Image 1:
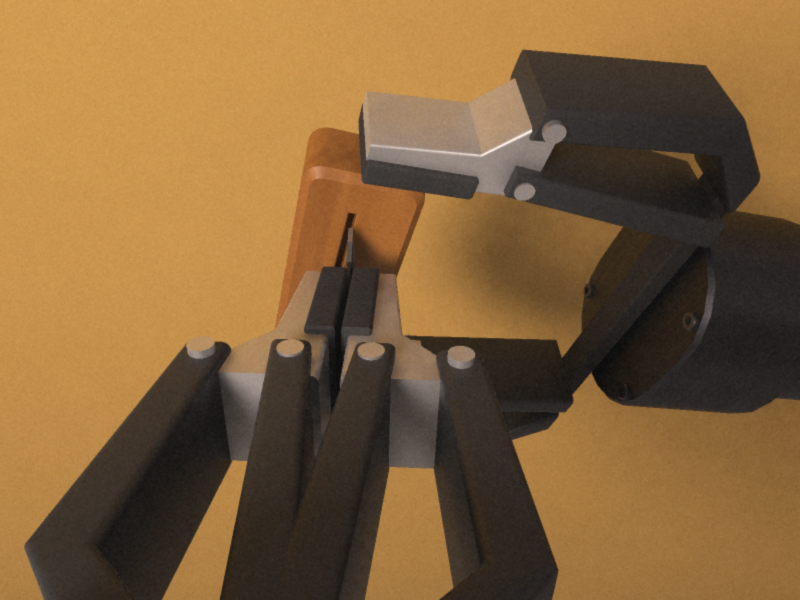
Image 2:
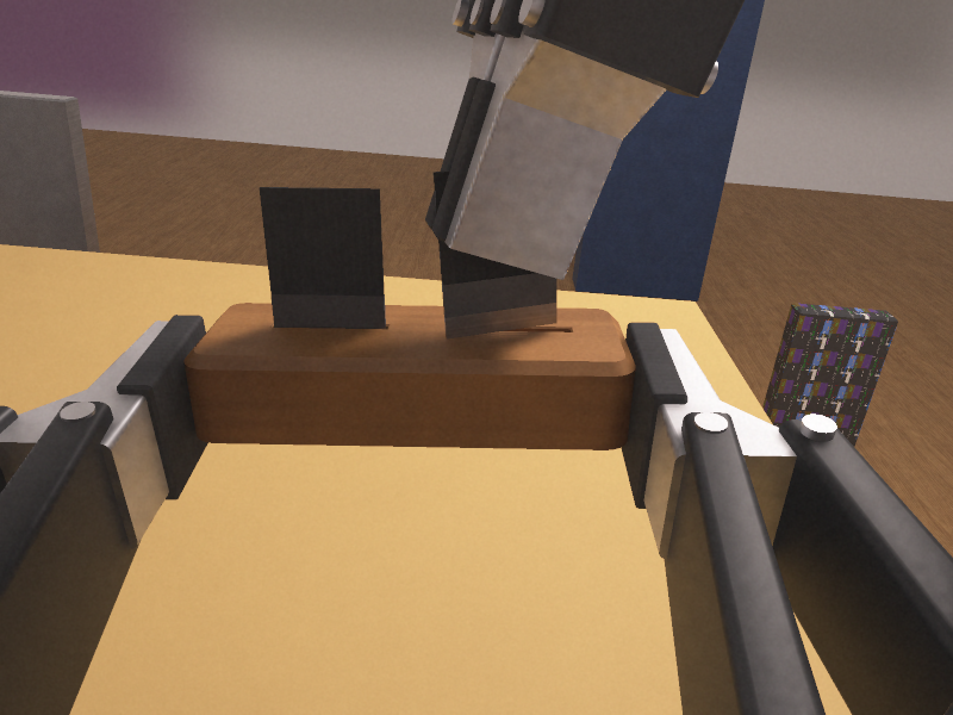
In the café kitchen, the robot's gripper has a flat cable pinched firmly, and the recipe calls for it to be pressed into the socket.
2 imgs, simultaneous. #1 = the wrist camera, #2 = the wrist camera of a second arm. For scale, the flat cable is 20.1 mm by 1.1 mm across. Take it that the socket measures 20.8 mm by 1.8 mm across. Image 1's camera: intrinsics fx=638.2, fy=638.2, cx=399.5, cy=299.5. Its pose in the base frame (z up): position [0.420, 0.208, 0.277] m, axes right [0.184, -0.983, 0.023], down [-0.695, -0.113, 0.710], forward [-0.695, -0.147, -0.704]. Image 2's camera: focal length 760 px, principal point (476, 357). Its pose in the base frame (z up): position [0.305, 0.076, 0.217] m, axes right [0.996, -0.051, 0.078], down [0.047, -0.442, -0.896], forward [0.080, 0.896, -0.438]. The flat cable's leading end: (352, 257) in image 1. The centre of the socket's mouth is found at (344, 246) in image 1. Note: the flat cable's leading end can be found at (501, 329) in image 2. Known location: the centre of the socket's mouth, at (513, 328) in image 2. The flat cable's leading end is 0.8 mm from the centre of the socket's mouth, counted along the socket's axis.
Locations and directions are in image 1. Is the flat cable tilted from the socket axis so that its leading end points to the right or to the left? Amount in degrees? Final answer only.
Left, 0.8°

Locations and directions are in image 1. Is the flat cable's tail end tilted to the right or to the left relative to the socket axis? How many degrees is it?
Right, 0.8°

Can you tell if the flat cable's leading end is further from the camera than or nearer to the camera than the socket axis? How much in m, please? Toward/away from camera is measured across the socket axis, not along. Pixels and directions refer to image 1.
Further, 0.002 m

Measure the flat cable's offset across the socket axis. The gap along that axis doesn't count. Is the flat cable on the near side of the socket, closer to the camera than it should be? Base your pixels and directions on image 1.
No

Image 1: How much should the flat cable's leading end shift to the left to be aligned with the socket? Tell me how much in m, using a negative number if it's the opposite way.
0.002

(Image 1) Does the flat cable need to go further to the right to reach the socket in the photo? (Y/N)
N

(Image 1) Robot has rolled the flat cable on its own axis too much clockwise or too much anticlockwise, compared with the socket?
anticlockwise

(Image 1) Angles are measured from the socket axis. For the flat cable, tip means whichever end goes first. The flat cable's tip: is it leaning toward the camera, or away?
toward

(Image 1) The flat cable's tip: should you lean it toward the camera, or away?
away
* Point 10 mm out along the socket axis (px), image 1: (341, 278)
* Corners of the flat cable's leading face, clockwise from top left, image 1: (348, 228), (353, 228), (356, 284), (352, 284)
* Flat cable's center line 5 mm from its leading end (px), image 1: (352, 273)
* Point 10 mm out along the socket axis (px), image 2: (515, 276)
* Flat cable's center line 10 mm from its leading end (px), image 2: (499, 276)
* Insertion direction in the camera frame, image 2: [-0.01, 0.90, 0.43]
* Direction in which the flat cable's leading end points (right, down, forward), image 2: [0.05, 0.89, 0.45]
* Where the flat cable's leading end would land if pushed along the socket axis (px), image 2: (501, 334)
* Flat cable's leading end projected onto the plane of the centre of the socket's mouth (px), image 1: (353, 255)

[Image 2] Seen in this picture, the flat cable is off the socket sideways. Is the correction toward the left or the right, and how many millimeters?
Toward the right, 2 mm

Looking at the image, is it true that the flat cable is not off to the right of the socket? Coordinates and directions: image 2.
Yes

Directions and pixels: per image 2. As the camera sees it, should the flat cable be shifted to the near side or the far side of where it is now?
the far side

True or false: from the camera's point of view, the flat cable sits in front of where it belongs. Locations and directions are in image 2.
True
